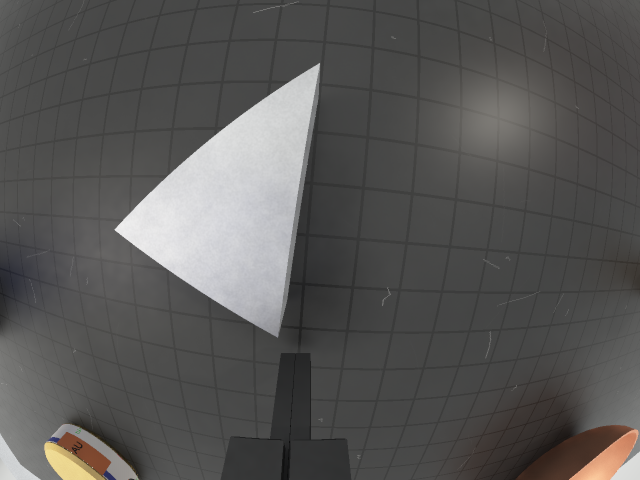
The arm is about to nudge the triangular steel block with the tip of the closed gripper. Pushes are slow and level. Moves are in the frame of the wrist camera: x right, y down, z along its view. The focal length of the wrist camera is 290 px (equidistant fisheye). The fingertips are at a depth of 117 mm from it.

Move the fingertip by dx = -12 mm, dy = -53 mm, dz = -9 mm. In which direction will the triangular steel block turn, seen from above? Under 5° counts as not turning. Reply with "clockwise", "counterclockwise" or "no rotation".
counterclockwise
